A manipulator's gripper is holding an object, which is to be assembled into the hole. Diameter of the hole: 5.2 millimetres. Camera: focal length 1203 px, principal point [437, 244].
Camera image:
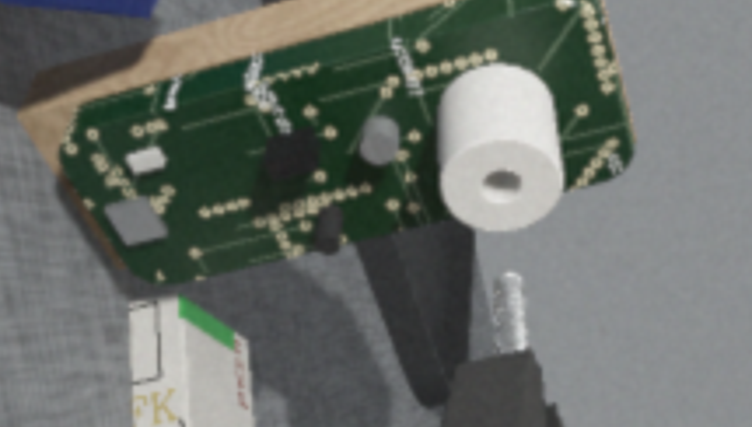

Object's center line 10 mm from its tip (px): [511, 337]
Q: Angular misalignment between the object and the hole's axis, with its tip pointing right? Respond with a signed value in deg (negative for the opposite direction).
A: 1
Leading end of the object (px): [508, 284]
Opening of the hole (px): [501, 186]
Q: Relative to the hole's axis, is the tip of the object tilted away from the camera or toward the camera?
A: Away
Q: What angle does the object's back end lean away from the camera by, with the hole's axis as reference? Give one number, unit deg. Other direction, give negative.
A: -6
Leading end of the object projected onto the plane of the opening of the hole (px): [501, 187]
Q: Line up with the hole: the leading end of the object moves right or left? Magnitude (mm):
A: 0.1 mm right
